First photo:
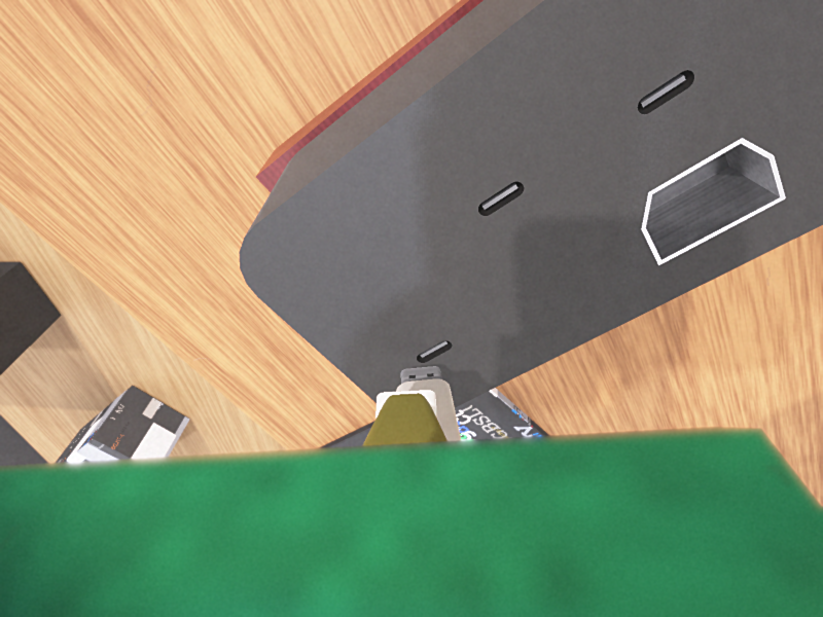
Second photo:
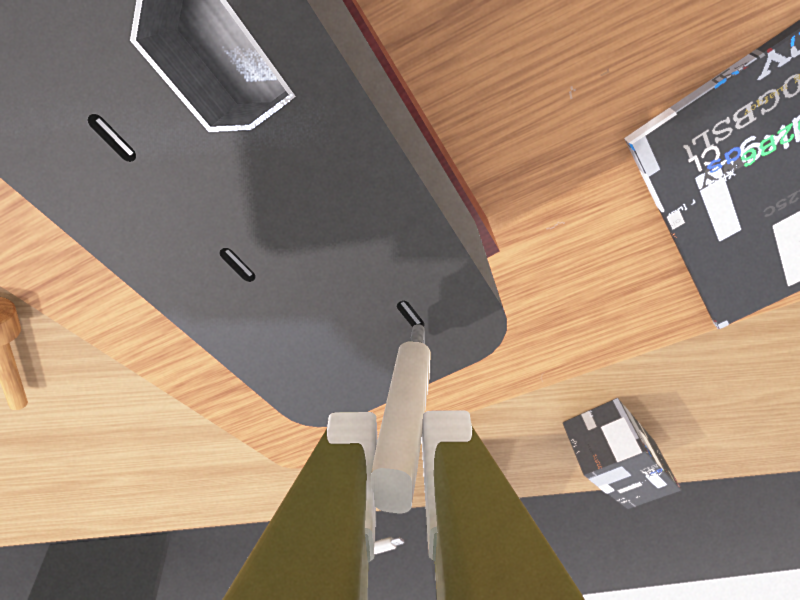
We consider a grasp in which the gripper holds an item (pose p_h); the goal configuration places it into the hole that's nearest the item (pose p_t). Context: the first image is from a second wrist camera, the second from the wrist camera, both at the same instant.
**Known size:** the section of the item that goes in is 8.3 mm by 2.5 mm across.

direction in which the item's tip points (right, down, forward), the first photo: [-0.06, -0.45, 0.89]
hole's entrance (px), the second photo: (410, 315)

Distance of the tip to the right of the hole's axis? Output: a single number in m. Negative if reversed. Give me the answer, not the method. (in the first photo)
-0.0031

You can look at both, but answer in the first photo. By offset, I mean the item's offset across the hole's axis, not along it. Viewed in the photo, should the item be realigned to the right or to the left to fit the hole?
Right
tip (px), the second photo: (418, 340)
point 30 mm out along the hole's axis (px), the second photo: (416, 431)
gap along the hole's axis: 0.0043 m

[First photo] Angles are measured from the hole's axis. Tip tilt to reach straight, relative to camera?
9° toward the camera.

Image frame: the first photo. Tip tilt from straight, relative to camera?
9° away from the camera.
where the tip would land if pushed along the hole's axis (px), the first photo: (419, 358)
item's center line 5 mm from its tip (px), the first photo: (422, 386)
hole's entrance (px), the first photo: (434, 352)
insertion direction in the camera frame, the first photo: [-0.02, -0.58, 0.81]

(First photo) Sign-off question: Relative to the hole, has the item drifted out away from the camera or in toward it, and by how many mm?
Out away from the camera, 1.5 mm
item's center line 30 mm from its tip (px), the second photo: (397, 459)
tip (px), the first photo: (420, 371)
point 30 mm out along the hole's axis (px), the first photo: (444, 473)
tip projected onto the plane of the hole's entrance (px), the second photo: (417, 326)

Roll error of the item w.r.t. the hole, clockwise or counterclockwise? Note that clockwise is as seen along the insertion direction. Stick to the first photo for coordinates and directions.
clockwise

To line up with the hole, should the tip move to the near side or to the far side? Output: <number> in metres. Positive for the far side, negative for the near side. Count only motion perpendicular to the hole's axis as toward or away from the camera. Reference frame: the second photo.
-0.0032
